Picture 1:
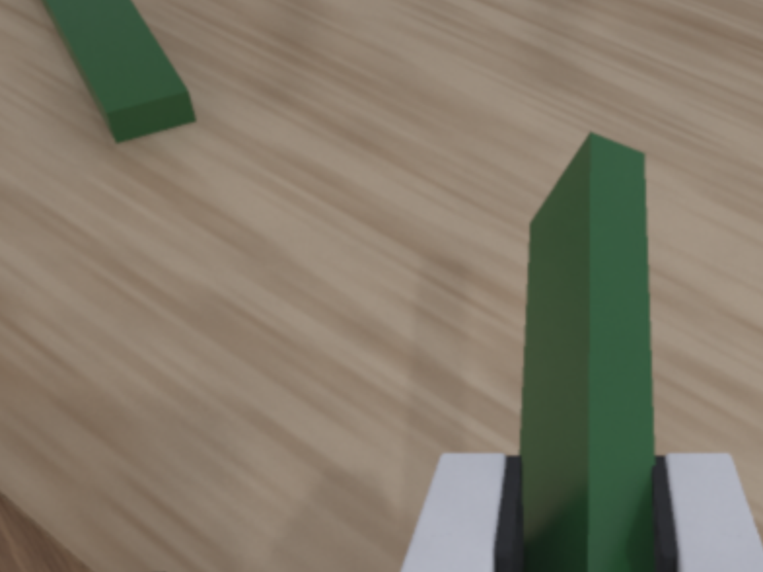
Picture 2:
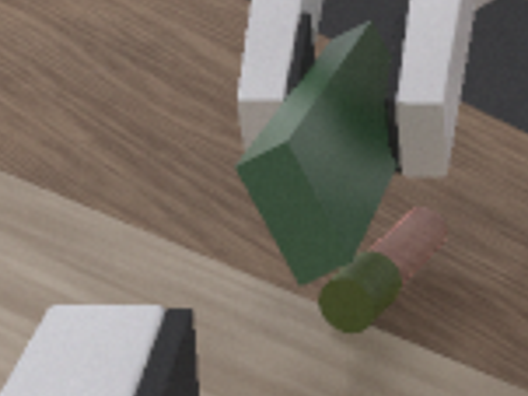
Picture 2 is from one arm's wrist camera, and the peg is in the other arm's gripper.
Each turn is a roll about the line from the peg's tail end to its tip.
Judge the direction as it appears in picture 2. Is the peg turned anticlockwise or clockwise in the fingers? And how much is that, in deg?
Anticlockwise, 27°
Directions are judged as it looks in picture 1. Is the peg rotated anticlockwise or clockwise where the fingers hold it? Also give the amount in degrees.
Clockwise, 27°
